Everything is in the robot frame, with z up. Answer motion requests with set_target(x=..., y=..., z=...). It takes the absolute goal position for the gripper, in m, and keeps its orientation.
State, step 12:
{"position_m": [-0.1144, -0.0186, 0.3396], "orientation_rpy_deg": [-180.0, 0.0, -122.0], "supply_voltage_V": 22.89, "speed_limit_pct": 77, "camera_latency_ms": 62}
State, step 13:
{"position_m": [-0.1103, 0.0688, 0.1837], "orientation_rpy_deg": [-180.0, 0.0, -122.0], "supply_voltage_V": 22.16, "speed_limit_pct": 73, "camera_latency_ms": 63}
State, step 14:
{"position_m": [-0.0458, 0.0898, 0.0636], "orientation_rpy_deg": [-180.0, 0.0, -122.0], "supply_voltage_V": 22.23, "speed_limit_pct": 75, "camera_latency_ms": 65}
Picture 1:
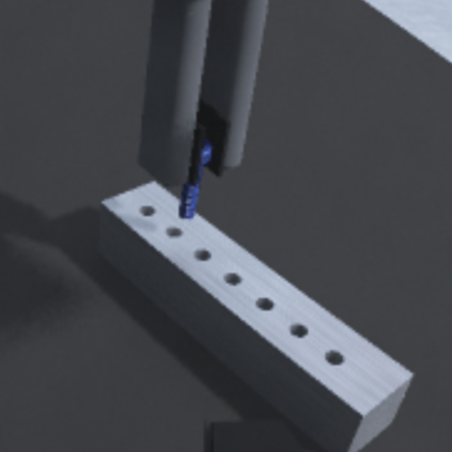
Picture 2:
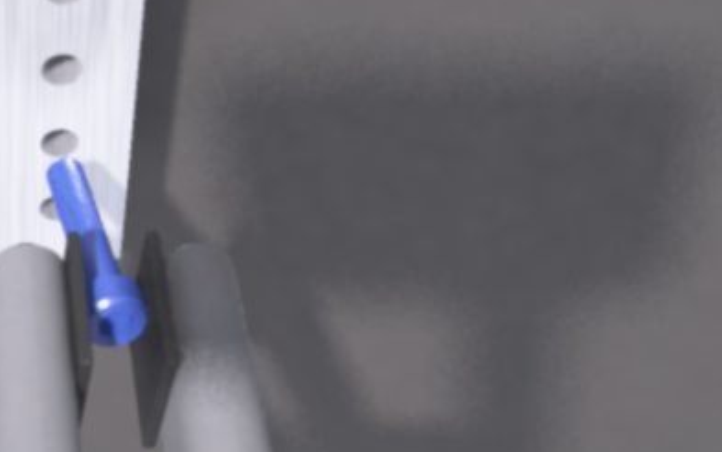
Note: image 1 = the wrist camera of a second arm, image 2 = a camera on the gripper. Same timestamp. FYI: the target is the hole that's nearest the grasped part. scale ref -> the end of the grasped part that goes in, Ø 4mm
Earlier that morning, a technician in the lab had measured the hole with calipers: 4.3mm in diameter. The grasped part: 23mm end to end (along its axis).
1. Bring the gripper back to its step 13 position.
set_target(x=-0.1103, y=0.0688, z=0.1837)
